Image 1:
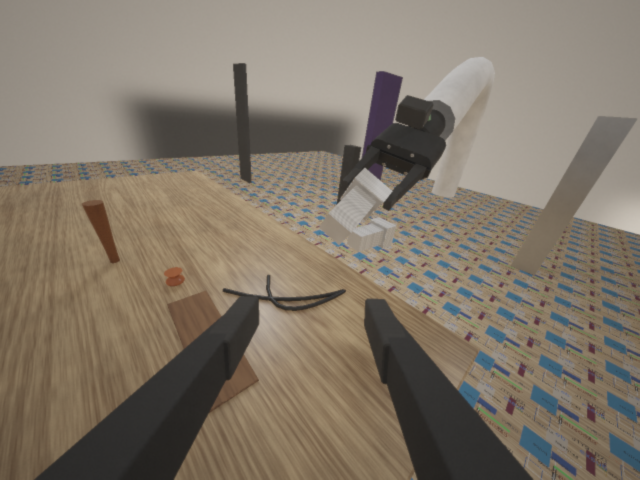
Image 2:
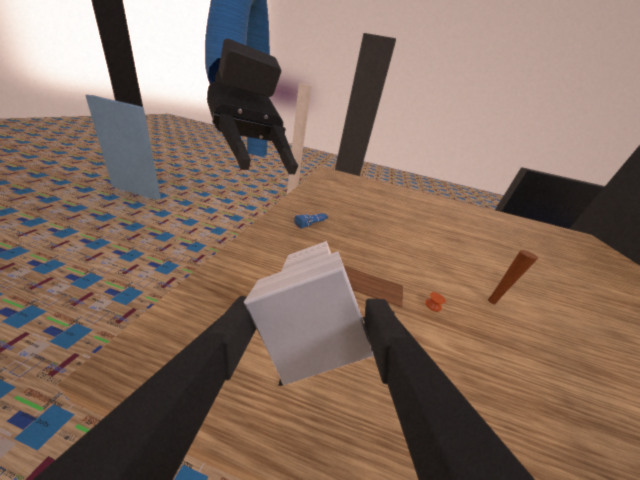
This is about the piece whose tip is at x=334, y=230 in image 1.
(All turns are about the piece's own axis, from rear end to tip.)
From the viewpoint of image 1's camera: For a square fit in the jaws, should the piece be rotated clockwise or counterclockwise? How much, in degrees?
Counterclockwise, 21 degrees
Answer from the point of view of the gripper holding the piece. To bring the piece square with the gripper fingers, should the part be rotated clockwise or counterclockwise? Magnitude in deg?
Clockwise, 21 degrees
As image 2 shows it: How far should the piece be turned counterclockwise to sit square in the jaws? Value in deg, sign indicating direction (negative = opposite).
-21
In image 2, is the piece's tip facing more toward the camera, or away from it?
Away
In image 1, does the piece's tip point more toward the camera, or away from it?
Toward
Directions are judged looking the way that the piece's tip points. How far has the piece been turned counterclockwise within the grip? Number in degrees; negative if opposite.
+21
